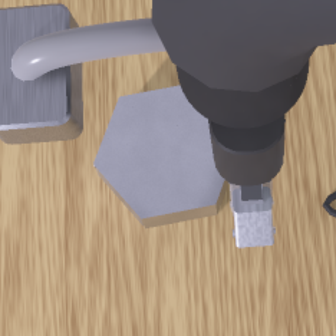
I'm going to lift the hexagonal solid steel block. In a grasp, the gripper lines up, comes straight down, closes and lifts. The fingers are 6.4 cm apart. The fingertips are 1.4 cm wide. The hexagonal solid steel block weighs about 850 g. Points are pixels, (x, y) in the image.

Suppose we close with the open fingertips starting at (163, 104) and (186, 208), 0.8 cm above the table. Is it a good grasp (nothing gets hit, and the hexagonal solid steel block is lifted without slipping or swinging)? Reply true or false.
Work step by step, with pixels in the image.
Way in: a finger hits the hexagonal solid steel block at (197, 199).
Answer: false
